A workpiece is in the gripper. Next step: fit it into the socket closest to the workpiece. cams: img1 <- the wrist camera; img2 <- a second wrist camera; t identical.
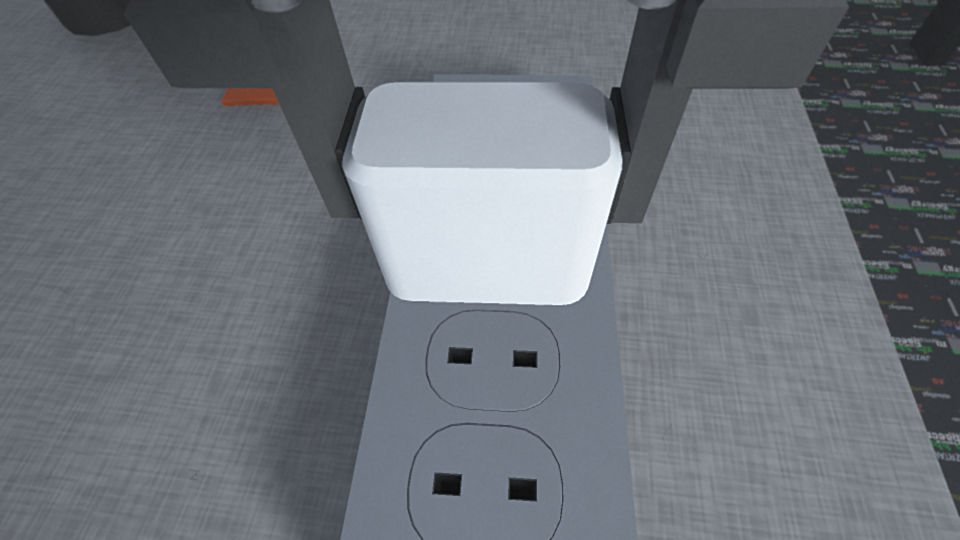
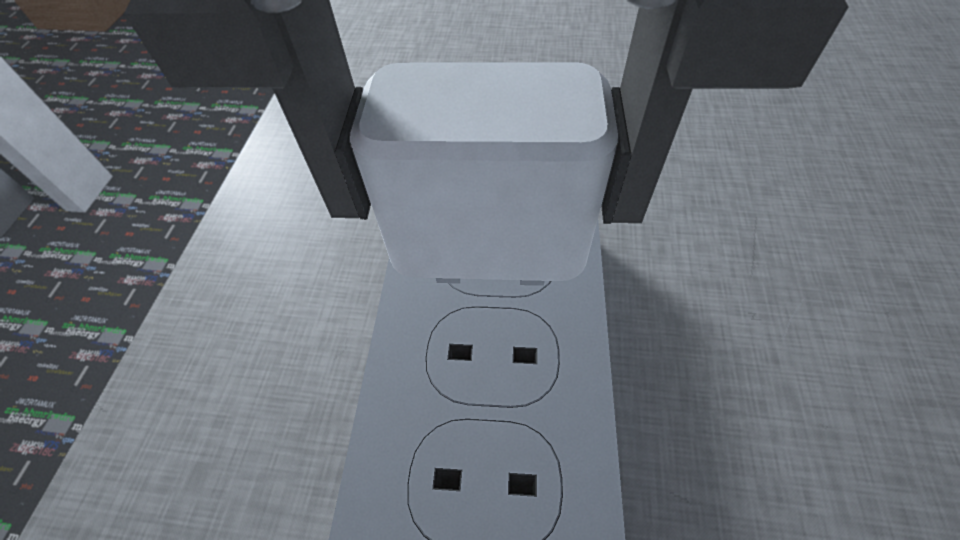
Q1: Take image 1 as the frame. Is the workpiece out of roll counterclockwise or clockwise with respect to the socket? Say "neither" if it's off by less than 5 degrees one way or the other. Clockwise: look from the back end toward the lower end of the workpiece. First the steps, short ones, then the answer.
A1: Across its lower end, its midline runs from (435, 296) to (544, 299)
Matched to the socket, that would run from (435, 295) to (544, 300)
So it's rolled about 1° counterclockwise
Answer: neither

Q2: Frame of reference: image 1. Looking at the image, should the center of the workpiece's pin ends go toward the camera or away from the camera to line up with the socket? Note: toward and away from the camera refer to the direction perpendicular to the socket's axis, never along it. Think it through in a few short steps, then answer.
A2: Image 1: lower end at (489, 298), socket at (492, 357)
Image 2: lower end at (490, 278), socket at (492, 353)
Let g be the gap along the axis, d the offset away from image 1's camera, and s the offset to the right in image 1
s ≈ -0.2 mm
In image 1 it looks 15.2 mm out along the axis: 0.4 g + 0.92 d = 15.2
In image 2 it looks 19.7 mm out along the axis: 0.41 g - 0.91 d = 19.7
Solving: g = 43.1 mm, d = -2.2 mm
Answer: away

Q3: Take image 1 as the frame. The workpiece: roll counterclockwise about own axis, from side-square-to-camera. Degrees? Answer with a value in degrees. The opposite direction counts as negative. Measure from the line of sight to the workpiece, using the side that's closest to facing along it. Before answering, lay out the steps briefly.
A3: Across its lower end, its midline runs from (435, 296) to (544, 299)
Square to the camera, that would run from (435, 300) to (543, 295)
So it's rolled about 5° clockwise
Answer: -5
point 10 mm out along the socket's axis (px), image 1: (492, 344)
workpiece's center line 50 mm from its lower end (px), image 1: (482, 152)
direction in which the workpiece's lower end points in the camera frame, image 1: [0.04, 0.56, 0.83]
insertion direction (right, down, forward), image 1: [0.04, 0.56, 0.83]
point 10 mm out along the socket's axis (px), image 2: (491, 341)
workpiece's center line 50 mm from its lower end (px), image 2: (484, 129)
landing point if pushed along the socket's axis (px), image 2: (492, 347)
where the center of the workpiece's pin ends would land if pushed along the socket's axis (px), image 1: (492, 363)
